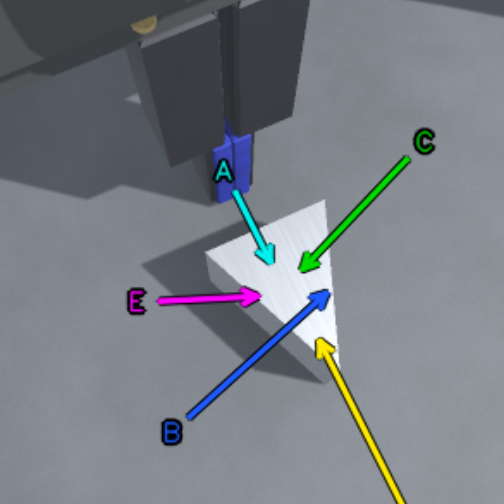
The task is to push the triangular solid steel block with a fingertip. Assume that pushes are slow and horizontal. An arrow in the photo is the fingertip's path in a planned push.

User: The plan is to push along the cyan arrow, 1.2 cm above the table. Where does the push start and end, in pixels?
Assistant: From (235, 192) to (270, 261)

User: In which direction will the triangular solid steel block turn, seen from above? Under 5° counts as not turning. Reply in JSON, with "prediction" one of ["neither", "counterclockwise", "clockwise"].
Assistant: {"prediction": "neither"}
